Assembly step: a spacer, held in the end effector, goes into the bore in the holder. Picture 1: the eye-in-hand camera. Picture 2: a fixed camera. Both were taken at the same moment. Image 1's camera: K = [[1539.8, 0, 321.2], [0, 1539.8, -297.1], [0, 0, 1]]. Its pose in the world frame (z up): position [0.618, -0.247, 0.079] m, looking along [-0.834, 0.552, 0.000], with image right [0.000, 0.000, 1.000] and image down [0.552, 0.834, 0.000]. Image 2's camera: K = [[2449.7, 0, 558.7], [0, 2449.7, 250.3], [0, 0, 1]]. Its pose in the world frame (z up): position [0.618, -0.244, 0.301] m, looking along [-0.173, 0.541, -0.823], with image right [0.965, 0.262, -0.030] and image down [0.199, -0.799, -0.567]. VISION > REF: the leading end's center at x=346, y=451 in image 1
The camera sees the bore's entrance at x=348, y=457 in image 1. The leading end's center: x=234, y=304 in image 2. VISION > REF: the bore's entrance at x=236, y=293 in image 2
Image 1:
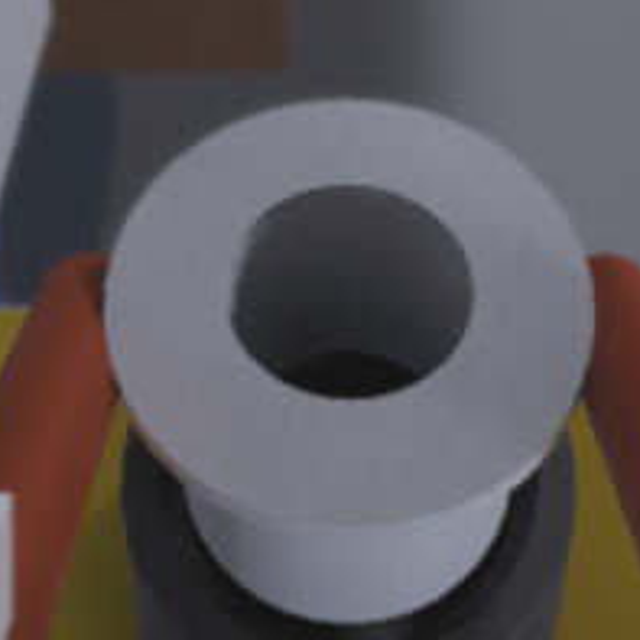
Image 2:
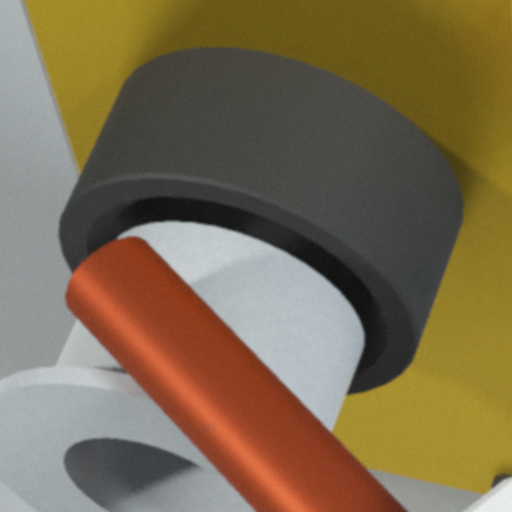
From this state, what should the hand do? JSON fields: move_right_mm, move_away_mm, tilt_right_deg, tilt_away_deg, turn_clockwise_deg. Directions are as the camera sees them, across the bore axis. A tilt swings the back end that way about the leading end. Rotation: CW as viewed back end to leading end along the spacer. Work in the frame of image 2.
{"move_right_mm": -0.3, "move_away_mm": -0.1, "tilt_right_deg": 0, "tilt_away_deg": 0, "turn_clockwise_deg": 0}
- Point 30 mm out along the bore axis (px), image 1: x=352, y=244
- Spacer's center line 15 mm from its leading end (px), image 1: x=348, y=350
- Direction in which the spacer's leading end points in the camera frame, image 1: [0.00, 0.84, 0.55]
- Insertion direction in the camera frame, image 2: [0.26, -0.80, 0.54]
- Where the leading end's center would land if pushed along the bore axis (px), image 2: x=238, y=295
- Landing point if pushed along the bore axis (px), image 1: x=346, y=459
